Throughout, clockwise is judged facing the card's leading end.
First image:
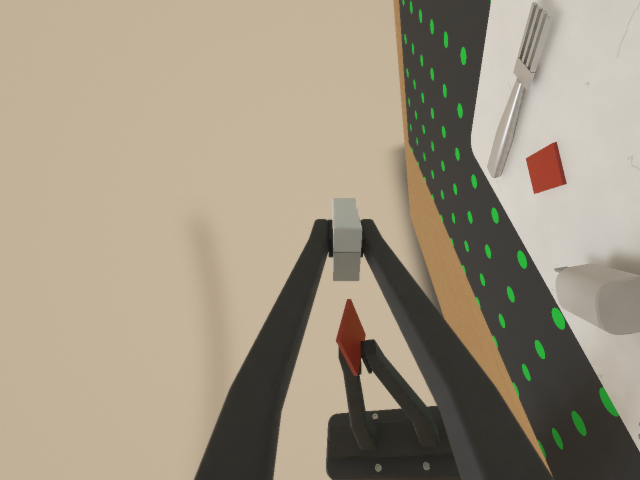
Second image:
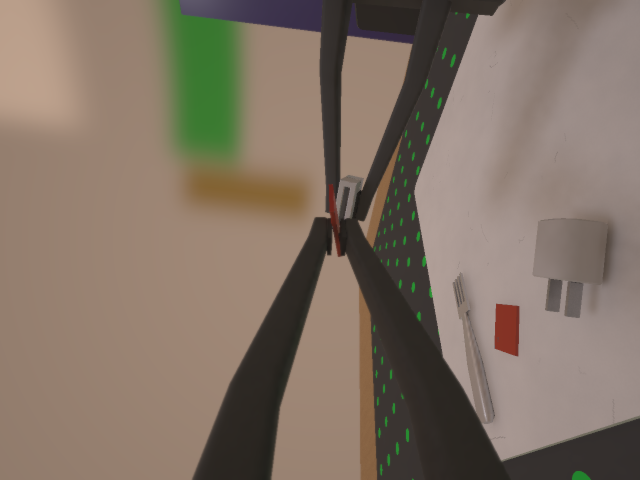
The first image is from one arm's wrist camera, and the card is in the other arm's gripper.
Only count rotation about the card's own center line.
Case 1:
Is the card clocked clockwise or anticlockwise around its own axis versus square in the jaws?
Clockwise
